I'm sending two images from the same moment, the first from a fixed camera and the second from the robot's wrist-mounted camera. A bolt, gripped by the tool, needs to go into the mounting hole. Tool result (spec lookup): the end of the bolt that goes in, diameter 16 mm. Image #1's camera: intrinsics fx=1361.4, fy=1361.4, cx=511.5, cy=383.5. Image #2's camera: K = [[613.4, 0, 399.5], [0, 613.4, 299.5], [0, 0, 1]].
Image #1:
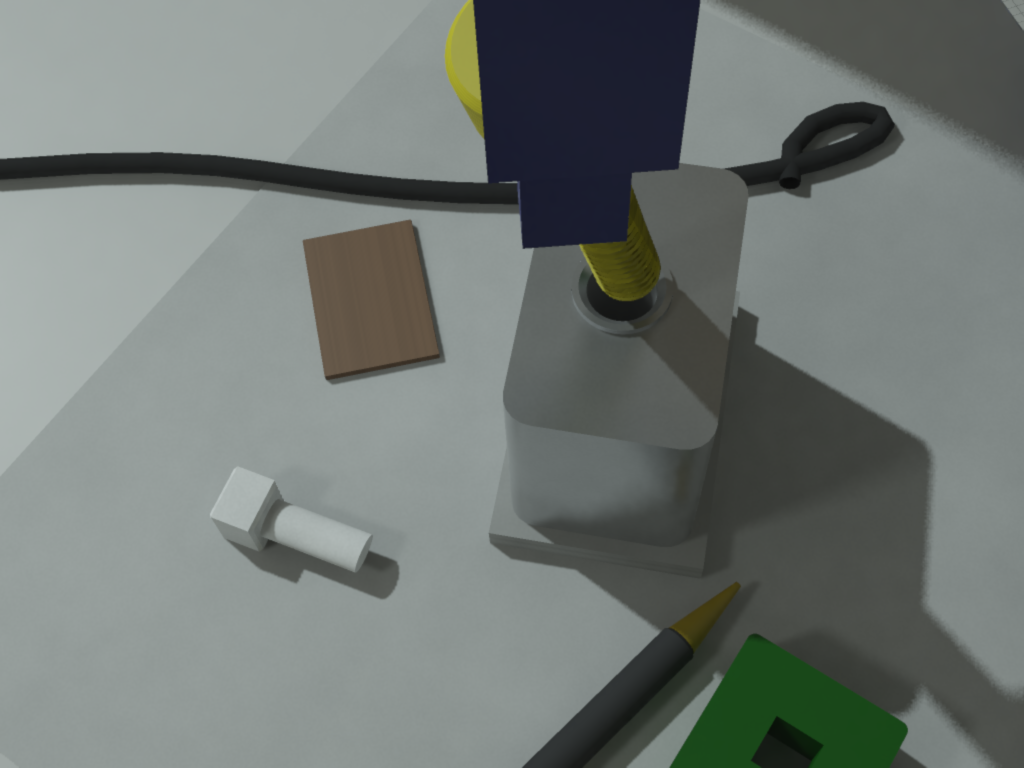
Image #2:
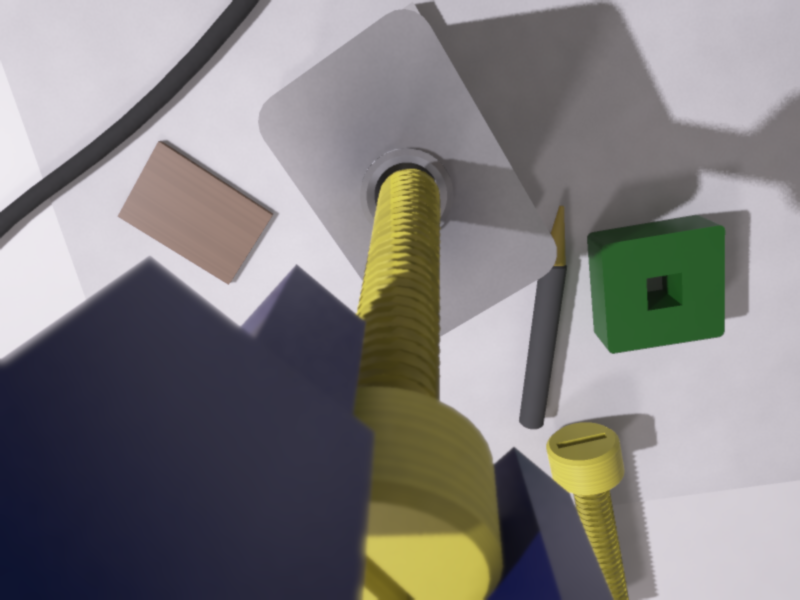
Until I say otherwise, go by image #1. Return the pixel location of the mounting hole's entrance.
(622, 286)
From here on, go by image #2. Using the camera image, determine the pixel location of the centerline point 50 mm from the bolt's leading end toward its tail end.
(399, 307)
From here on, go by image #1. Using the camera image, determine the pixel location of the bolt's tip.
(629, 272)
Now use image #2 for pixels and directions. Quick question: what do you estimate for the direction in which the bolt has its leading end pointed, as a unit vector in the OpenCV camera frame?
[0.06, -0.56, 0.83]
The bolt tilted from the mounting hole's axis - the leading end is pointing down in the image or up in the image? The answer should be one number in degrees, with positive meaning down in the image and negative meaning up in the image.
-15
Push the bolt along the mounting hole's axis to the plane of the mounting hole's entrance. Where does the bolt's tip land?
(409, 192)
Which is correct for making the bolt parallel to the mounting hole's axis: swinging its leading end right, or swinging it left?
Left
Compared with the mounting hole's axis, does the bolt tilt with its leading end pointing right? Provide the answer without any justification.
Yes
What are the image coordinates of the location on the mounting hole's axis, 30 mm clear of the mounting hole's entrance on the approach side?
(408, 220)
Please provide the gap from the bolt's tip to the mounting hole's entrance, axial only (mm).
6.1 mm
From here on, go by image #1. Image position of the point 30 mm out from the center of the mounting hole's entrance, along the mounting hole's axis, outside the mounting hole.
(627, 217)
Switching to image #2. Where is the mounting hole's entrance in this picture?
(406, 196)
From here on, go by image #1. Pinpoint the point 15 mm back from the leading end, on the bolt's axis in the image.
(618, 247)
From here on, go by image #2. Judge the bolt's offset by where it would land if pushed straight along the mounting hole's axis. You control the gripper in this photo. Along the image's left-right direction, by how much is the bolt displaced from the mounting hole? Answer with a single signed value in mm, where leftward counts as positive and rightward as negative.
-0.8 mm
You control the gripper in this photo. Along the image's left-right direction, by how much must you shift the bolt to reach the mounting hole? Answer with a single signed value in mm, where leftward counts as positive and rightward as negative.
+0.8 mm
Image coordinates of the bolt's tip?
(410, 196)
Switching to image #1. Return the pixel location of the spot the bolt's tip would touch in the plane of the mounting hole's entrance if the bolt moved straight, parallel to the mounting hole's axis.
(627, 285)
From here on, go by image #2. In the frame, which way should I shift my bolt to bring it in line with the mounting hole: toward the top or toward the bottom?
bottom
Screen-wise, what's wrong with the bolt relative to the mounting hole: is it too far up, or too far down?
It's too far up on the screen.
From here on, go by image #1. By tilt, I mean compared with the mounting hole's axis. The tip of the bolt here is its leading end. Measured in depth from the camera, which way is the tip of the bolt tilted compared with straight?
Away from the camera
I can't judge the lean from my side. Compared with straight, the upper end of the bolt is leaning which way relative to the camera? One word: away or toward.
toward
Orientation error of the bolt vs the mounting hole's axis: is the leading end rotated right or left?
Right
